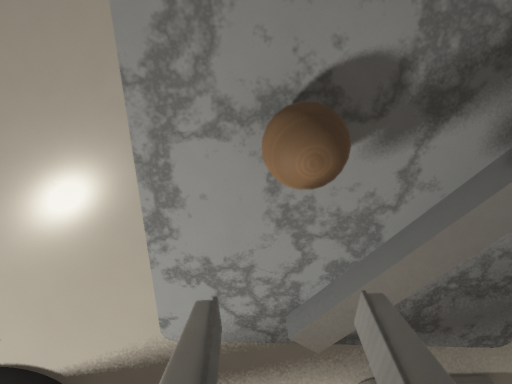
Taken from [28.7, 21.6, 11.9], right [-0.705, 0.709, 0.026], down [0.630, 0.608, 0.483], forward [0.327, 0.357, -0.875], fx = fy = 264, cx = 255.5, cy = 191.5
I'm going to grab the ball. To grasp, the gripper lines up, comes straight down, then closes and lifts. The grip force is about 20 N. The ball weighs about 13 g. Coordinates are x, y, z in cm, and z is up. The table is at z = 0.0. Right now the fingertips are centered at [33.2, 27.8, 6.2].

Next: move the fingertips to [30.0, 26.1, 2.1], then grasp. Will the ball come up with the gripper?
Yes

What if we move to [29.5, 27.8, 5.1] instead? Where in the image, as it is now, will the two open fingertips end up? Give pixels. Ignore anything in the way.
[300, 224] and [439, 219]

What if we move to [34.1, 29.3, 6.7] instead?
[233, 354] and [364, 349]
